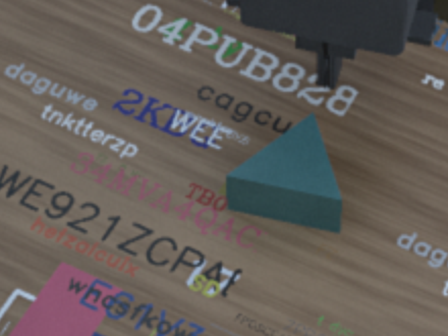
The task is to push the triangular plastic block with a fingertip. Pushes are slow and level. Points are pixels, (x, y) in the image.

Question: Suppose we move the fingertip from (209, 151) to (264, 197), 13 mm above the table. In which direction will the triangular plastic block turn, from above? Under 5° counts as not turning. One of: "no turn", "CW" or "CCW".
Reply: CCW
